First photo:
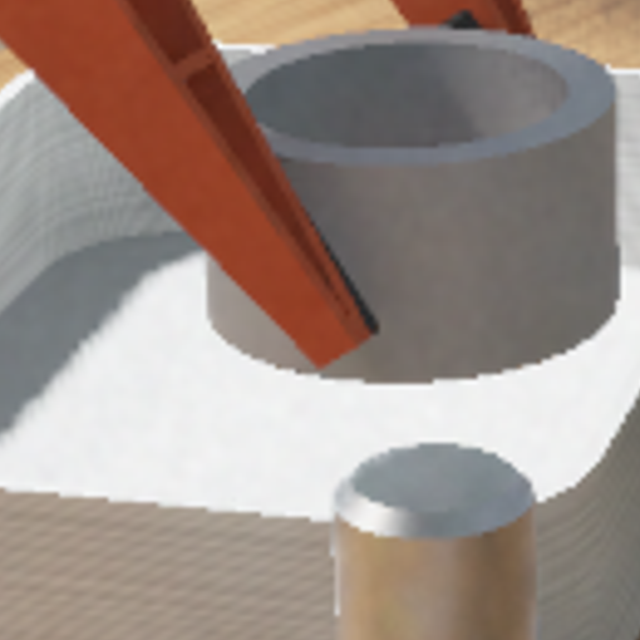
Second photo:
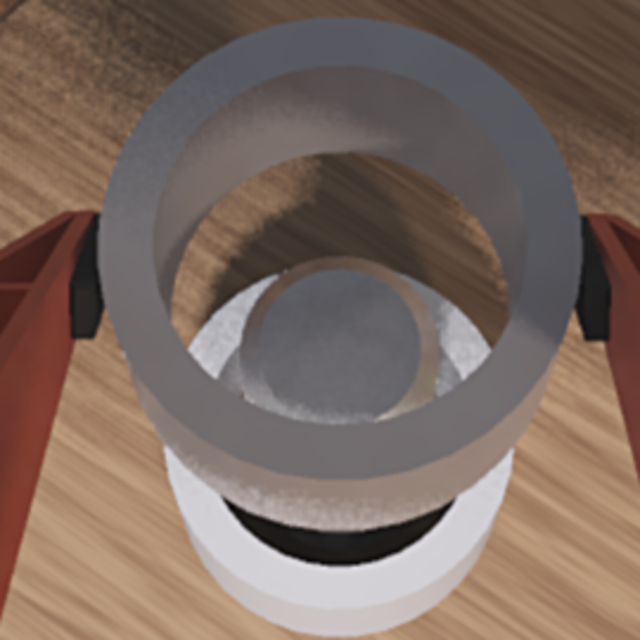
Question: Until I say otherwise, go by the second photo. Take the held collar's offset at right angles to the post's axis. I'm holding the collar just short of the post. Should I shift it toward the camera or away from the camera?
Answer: I should shift it away from the camera.
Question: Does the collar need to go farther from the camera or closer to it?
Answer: Farther from the camera, by 2 mm.
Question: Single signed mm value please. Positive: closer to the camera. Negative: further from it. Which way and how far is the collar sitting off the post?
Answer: 2
